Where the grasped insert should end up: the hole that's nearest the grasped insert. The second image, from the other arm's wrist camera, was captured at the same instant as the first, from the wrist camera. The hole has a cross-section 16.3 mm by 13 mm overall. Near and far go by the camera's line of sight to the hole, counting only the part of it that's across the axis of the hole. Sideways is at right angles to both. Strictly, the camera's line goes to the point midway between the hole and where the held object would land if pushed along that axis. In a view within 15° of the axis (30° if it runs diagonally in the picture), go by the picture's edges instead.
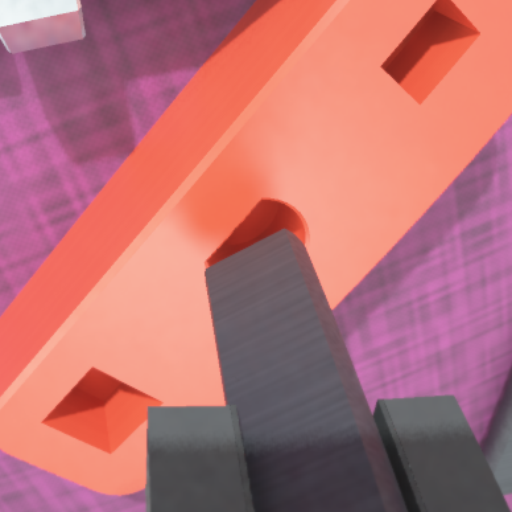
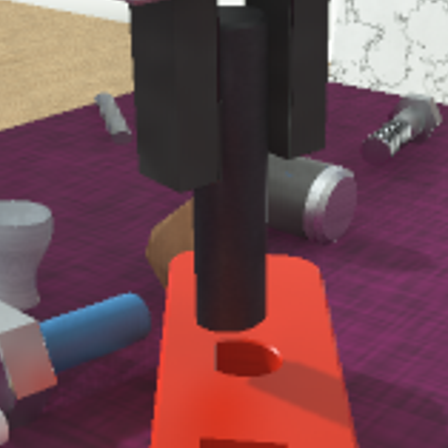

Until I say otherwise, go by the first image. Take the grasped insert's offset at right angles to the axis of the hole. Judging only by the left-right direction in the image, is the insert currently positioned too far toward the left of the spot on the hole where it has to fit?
Yes

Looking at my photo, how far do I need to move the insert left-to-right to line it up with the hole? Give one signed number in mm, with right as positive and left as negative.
+1 mm

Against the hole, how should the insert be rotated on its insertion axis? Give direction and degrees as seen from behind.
Anticlockwise 21°

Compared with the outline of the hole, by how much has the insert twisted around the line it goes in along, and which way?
Clockwise, 21°.

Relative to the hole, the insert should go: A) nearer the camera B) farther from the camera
B

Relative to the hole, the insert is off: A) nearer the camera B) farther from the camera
A

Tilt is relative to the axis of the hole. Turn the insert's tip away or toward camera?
toward

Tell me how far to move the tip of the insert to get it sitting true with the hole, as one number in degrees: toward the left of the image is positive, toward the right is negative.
5°

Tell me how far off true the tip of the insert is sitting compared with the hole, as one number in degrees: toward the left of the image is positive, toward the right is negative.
-5°

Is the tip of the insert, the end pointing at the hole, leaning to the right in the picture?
Yes
